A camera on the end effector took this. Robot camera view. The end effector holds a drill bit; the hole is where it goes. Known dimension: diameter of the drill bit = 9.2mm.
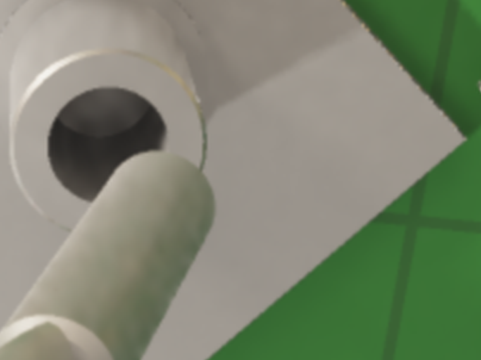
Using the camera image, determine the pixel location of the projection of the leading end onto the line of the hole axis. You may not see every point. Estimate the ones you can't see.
(115, 202)

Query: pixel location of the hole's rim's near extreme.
(98, 87)

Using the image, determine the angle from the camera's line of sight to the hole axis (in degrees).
16.3°

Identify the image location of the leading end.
(162, 201)

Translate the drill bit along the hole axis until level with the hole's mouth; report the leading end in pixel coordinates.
(151, 145)

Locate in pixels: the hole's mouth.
(108, 146)

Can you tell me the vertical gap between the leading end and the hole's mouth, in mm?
16.6 mm

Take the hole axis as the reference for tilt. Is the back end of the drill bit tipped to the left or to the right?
left

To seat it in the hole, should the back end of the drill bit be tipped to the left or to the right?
right

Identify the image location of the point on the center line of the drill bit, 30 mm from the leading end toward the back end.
(82, 329)

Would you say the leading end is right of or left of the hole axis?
Right

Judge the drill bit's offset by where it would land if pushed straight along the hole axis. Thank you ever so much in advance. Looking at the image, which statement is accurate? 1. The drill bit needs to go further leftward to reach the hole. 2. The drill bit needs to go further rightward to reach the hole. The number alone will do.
1

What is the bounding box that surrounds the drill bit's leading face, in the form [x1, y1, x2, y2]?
[119, 159, 206, 243]

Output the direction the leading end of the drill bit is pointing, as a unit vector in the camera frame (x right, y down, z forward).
[0.25, -0.35, 0.90]
